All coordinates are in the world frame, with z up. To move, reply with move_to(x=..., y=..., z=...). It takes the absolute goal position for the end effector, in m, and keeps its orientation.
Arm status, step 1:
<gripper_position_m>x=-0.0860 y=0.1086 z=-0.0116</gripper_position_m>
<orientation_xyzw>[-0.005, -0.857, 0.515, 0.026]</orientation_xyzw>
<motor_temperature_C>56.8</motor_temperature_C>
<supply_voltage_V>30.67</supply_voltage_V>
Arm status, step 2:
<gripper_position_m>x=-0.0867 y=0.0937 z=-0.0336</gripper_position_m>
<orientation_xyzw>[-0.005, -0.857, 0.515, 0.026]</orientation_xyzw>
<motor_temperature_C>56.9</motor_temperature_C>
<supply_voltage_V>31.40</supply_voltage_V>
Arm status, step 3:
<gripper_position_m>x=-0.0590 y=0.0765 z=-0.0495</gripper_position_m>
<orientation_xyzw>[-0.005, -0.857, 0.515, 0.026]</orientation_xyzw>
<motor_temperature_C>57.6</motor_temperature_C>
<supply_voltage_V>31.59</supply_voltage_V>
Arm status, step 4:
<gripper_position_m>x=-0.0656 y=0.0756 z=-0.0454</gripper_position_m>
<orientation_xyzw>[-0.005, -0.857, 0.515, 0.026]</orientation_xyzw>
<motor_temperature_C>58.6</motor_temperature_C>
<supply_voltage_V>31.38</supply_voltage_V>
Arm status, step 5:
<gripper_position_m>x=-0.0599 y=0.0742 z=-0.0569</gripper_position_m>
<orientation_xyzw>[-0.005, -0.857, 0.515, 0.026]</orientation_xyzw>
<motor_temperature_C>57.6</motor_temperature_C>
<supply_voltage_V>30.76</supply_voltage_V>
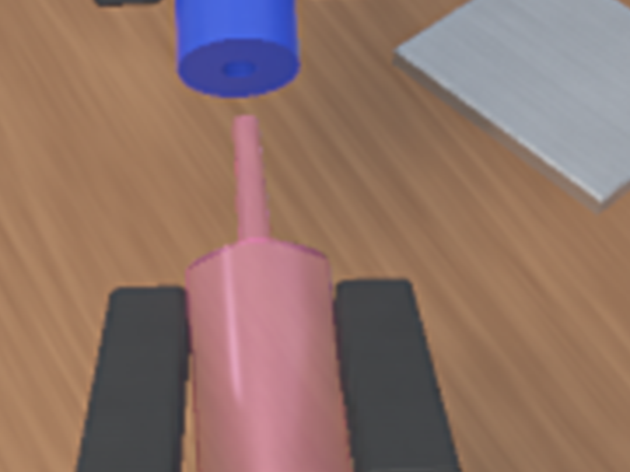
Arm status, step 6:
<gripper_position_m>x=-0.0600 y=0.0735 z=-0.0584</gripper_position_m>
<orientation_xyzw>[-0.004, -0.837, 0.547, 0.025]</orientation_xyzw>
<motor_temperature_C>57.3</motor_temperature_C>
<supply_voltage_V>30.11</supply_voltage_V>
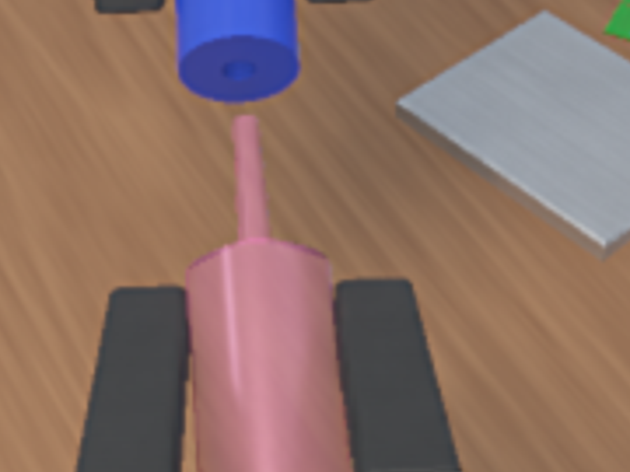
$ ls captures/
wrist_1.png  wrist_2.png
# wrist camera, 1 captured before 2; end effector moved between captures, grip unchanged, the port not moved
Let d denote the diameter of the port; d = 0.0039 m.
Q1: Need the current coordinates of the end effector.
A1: x=-0.0600 y=0.0735 z=-0.0584
